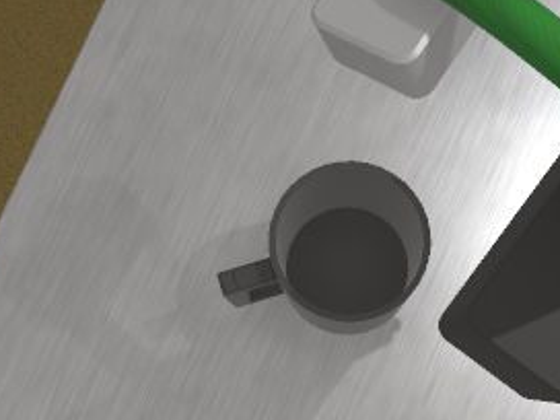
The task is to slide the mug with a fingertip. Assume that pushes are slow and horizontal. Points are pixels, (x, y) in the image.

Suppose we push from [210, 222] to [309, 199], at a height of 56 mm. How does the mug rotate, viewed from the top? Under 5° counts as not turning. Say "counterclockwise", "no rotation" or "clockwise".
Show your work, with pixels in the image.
In the image, it goes mostly right.
The center of mass is at [337, 261]. Projected to the push's height, it's at [337, 256].
The push's line passes above the center of mass.
Pushing right, above the center of mass, turns it clockwise.
Answer: clockwise
